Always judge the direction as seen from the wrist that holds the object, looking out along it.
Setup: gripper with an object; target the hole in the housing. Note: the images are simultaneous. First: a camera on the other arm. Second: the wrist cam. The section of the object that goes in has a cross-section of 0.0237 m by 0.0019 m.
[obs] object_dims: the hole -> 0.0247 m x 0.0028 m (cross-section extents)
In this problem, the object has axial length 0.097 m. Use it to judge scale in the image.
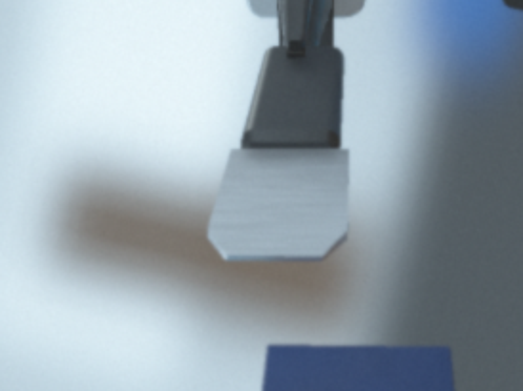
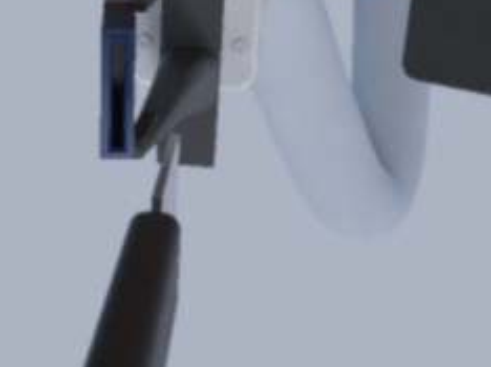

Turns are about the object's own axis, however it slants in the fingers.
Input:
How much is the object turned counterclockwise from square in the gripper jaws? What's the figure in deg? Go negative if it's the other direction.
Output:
0
